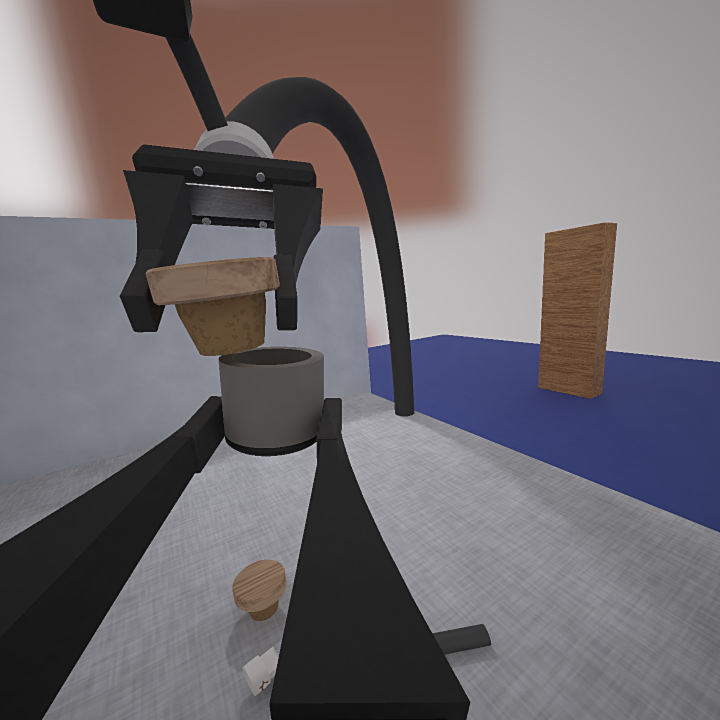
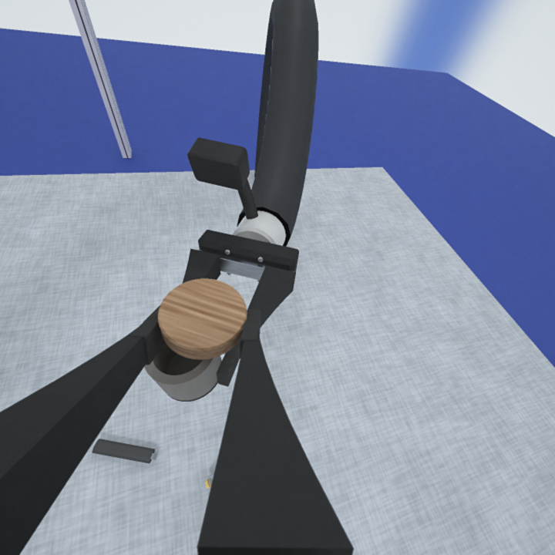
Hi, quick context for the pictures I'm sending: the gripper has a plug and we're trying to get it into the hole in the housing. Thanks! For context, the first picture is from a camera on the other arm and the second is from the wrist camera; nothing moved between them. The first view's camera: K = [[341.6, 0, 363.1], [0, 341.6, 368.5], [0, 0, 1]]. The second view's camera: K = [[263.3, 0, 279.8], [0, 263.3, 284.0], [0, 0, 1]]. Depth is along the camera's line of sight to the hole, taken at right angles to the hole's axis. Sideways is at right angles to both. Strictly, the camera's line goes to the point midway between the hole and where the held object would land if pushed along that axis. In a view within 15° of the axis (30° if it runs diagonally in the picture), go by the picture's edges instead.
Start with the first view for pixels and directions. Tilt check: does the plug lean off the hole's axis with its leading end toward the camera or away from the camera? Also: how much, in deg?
0°
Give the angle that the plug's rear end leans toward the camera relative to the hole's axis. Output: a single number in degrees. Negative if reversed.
0
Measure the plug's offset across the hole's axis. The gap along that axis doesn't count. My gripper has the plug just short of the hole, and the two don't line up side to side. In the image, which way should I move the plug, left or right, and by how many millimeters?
Right, 15.8 mm
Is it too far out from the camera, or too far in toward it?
Too far in toward the camera, 4.1 mm.
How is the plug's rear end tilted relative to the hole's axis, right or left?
left
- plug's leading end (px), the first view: (233, 347)
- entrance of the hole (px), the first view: (273, 355)
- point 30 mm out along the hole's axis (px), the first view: (269, 285)
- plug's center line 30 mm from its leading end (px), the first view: (215, 271)
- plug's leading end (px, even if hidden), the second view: (205, 338)
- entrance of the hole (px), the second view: (180, 348)
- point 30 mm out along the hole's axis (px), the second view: (166, 324)
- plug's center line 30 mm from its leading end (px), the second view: (204, 313)
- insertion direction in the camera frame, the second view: [-0.05, 0.63, 0.78]
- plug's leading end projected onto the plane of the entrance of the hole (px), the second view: (206, 342)
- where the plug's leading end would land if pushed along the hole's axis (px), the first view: (234, 359)
